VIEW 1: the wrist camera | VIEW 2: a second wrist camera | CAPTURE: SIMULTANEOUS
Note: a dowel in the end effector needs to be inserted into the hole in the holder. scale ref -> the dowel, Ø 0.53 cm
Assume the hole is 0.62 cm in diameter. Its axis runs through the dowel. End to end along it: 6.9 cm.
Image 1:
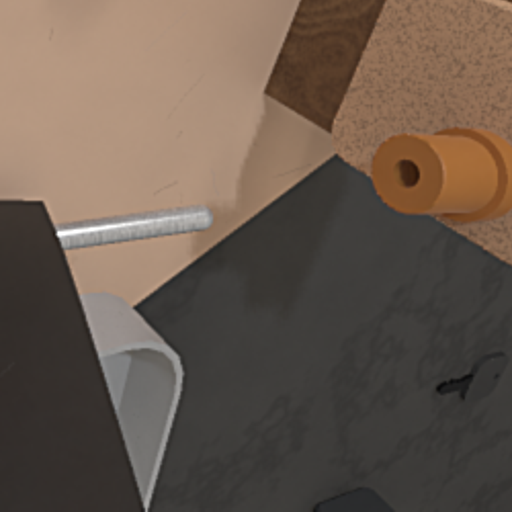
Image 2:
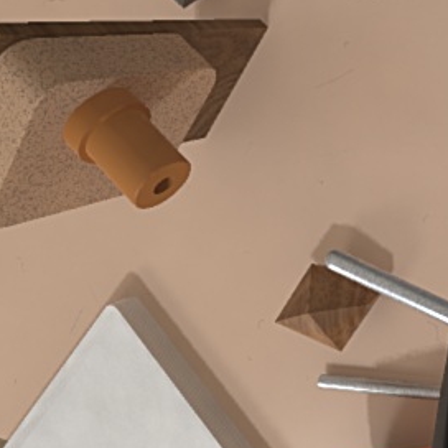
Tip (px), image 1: (211, 215)
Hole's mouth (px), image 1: (406, 173)
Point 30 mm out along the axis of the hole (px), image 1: (317, 172)
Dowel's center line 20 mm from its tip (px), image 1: (121, 228)
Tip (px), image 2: (326, 255)
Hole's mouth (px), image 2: (163, 185)
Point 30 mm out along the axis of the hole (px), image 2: (238, 265)
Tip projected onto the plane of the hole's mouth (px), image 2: (211, 137)
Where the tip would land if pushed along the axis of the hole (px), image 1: (348, 212)
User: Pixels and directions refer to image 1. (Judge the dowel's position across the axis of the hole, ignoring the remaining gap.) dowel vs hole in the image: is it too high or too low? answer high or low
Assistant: low
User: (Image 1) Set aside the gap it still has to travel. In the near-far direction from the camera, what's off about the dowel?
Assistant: It's too far from the camera.
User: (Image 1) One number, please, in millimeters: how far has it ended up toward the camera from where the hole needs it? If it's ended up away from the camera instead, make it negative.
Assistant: -15 mm
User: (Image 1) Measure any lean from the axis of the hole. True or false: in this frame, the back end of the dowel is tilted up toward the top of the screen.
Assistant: False
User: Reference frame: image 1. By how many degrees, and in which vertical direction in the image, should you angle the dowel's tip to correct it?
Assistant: 6° down
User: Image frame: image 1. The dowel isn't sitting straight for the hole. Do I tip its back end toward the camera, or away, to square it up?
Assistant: Toward
